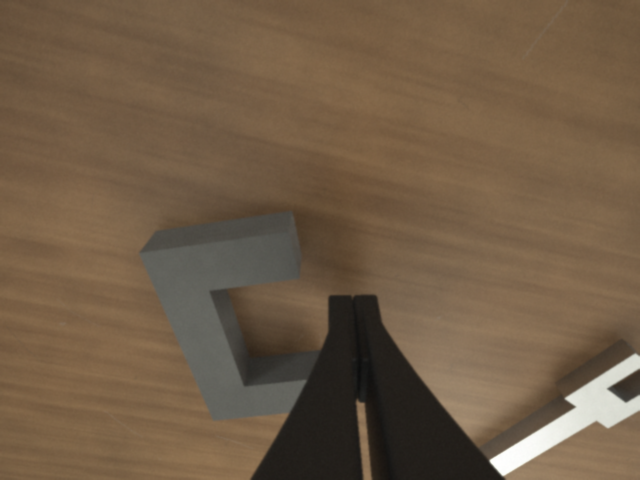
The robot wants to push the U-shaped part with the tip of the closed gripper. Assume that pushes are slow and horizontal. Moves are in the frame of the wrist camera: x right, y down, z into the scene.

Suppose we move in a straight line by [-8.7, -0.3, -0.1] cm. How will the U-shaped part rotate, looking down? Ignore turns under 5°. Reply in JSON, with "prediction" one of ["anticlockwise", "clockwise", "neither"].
{"prediction": "anticlockwise"}

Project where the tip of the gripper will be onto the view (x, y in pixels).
[112, 307]

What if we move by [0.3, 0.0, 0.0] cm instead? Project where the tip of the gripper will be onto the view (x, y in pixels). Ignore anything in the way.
[361, 314]

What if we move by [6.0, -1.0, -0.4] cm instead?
[521, 289]
